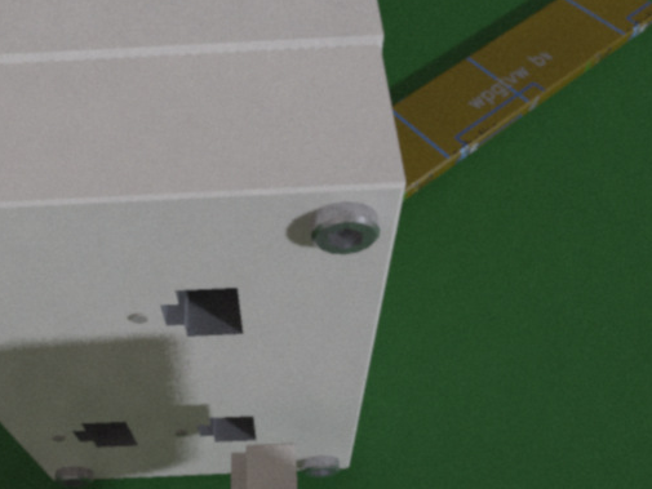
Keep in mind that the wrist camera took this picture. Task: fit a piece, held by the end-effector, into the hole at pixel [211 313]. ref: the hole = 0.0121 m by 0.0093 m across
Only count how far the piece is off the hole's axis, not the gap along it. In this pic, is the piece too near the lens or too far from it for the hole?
Too far
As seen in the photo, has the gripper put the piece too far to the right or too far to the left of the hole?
It has put it too far to the right.
